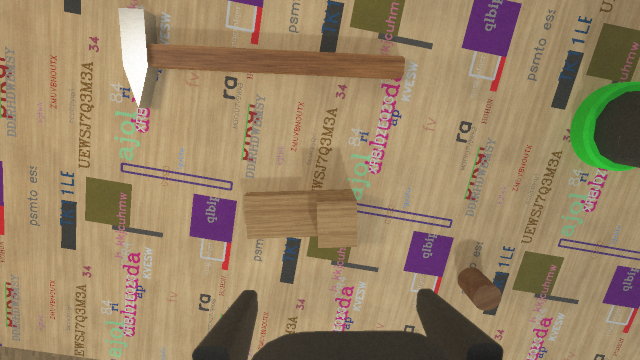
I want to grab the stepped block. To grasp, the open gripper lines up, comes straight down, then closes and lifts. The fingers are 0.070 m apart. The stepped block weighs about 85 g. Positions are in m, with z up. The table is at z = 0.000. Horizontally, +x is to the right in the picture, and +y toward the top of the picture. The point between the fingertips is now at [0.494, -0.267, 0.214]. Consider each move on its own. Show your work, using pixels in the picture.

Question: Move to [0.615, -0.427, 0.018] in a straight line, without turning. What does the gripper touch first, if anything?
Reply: Path of the gripper's tip: [337, 300] to [428, 324]
Height above the table: 0.214 m to 0.018 m
Nothing is in the way.
Answer: Nothing

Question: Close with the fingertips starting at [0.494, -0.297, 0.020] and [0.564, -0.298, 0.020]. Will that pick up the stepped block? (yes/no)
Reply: Open fingertips: [323, 218] and [390, 218]
Their height above the table: 0.020 m
Way in: a finger hits the stepped block at [324, 231].
Answer: no

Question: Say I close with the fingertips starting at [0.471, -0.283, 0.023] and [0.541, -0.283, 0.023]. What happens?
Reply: Open fingertips: [302, 206] and [370, 206]
Their height above the table: 0.023 m
Way in: clear.
The fingers overlap it by 0.023 m from their tips.
Width at the pads: 0.038 m
Once gripped, the pads press on it head-on.
Weight: about 85 g
Center of mass: [313, 215], 0.027 m horizontally from the middle of where it's gripped
The pads can hold that.
Answer: It's held firmly, and lifts cleanly.
